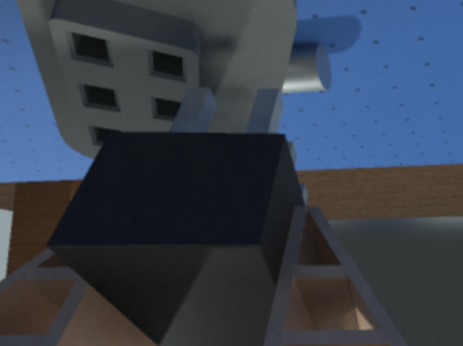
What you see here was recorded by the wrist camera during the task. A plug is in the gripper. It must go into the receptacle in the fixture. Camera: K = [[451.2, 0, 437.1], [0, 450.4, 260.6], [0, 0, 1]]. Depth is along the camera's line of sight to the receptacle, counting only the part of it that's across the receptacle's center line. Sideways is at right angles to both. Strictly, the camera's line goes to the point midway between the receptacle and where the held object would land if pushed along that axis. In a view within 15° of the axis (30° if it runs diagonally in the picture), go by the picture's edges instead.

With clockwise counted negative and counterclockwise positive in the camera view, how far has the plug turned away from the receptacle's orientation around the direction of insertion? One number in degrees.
+22°

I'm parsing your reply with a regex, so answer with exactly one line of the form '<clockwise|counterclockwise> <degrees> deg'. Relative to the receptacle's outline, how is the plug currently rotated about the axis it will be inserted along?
counterclockwise 22 deg

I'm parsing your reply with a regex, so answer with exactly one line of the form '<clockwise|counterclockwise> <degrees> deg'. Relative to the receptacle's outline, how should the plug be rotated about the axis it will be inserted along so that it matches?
clockwise 22 deg

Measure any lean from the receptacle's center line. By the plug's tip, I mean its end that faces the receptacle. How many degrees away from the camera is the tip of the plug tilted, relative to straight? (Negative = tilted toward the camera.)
5°

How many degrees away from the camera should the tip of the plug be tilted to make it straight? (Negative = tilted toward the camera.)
-5°

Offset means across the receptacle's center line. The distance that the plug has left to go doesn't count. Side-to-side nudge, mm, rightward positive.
-22.0 mm

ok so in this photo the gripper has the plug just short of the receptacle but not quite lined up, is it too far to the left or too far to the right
too far to the right

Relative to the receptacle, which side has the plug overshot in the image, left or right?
Right

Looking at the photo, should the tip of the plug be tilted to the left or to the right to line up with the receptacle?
To the left.

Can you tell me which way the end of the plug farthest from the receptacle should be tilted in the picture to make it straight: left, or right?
Right
